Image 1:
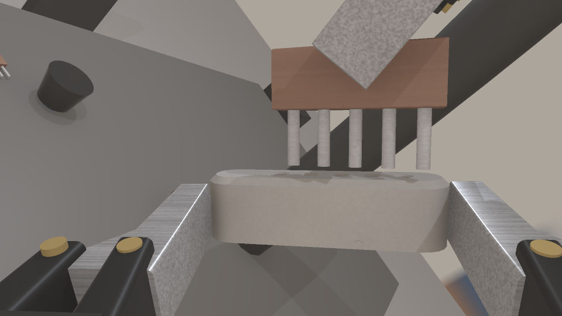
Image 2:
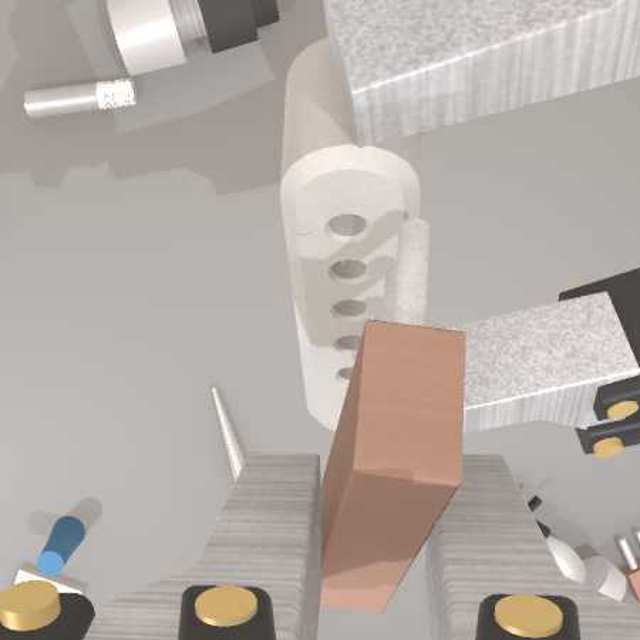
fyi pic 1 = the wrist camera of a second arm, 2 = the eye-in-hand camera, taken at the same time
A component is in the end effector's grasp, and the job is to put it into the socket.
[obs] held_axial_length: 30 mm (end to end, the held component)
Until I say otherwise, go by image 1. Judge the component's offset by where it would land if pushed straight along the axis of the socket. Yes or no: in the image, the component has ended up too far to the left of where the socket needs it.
No
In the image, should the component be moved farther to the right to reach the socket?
No
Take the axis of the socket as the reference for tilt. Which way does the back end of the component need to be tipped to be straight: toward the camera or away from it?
The back end needs to be tipped toward the camera.
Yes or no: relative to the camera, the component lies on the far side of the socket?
No
